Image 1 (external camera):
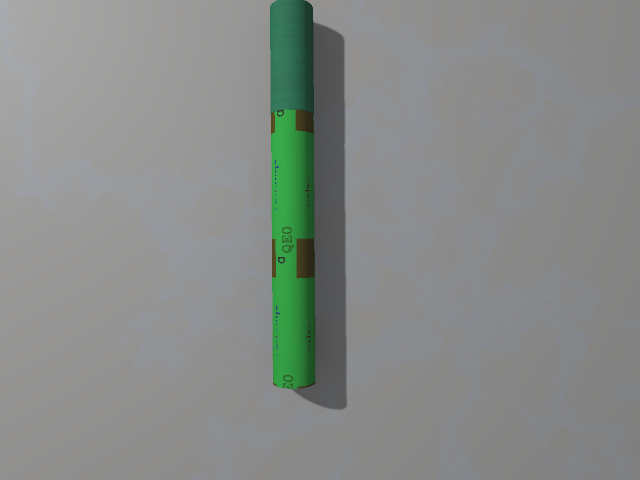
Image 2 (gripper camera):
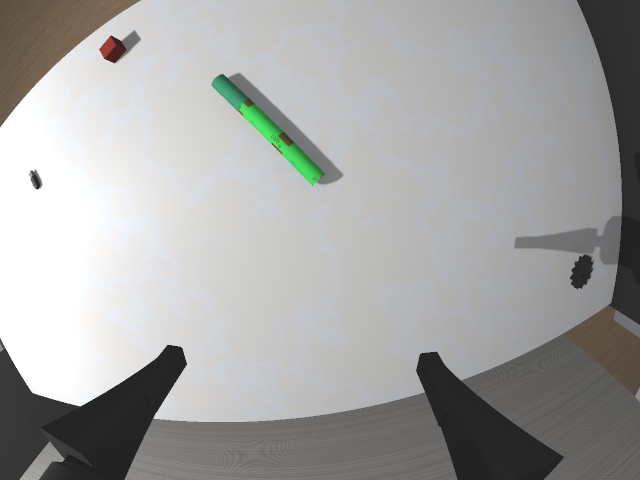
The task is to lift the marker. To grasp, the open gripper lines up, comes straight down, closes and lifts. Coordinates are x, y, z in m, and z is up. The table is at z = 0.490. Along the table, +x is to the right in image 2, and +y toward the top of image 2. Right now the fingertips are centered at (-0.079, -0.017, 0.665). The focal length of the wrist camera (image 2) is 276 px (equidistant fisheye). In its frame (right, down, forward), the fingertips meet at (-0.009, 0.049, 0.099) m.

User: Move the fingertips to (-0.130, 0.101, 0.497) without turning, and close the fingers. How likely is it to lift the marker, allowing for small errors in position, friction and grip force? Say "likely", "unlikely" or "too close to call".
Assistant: too close to call

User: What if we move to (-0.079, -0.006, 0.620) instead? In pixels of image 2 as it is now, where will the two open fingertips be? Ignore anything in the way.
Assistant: (216, 290) and (395, 292)

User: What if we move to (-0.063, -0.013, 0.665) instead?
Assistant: (217, 351) and (455, 349)

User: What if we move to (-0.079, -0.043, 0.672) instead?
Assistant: (193, 407) and (409, 415)

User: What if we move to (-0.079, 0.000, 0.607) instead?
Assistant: (222, 270) and (390, 272)

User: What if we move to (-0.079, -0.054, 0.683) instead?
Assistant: (190, 439) and (409, 448)

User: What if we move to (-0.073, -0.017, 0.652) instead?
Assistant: (208, 340) and (421, 343)

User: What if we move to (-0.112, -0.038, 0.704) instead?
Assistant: (98, 429) and (335, 478)

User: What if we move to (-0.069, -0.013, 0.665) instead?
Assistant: (204, 349) and (442, 350)
